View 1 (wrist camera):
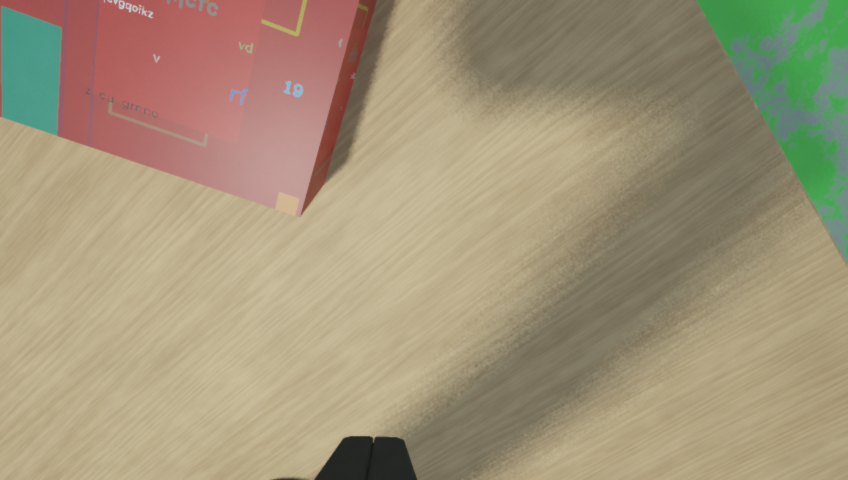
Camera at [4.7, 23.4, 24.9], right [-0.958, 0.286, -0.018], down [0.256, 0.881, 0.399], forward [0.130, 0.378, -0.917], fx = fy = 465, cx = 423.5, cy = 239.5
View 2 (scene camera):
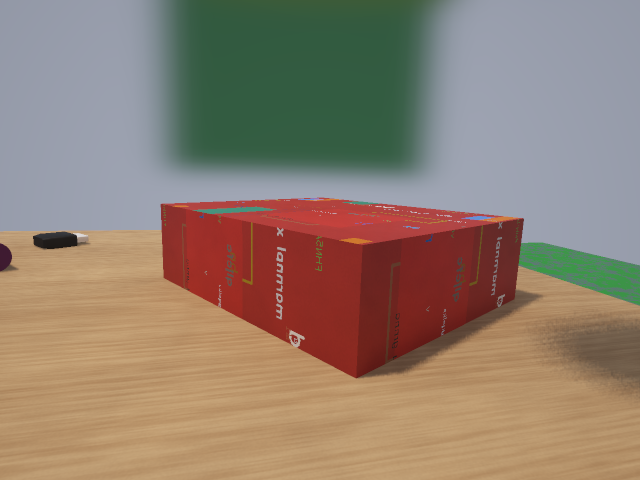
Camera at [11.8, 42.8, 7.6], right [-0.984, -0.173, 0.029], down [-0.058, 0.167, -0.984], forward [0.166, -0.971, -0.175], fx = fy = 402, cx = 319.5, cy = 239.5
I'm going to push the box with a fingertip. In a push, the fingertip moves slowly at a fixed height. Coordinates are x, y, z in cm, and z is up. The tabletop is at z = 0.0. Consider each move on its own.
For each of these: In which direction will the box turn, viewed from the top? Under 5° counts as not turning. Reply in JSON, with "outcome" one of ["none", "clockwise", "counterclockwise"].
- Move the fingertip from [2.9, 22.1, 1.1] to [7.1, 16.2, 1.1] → {"outcome": "counterclockwise"}
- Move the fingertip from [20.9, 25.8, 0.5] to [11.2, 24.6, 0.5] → {"outcome": "counterclockwise"}
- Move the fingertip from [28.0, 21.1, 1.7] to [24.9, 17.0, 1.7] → {"outcome": "clockwise"}
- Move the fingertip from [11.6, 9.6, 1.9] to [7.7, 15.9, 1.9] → {"outcome": "clockwise"}
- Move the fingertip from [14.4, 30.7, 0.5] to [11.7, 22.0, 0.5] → {"outcome": "counterclockwise"}
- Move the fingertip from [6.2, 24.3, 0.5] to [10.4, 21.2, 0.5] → {"outcome": "none"}
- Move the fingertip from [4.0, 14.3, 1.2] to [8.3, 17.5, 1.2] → {"outcome": "clockwise"}
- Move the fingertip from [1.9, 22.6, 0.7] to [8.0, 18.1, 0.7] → {"outcome": "counterclockwise"}
